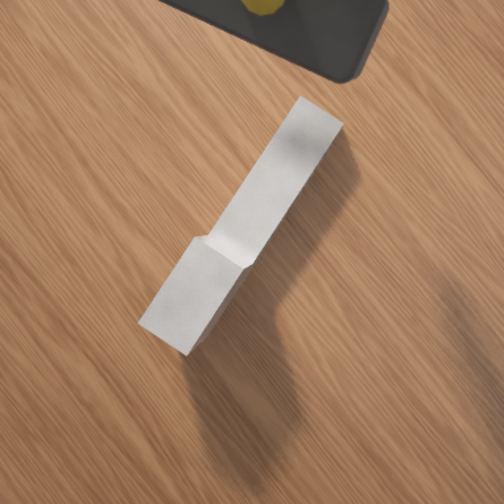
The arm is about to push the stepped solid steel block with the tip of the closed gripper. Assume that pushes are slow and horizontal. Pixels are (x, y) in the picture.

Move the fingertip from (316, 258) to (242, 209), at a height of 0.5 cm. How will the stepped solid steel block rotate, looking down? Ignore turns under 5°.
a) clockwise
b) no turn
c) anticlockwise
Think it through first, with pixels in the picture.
In the picture, it goes mostly left.
The center of mass is at (233, 244).
The push's line passes above the center of mass.
Pushing left, above the center of mass, turns it counterclockwise.
Answer: c
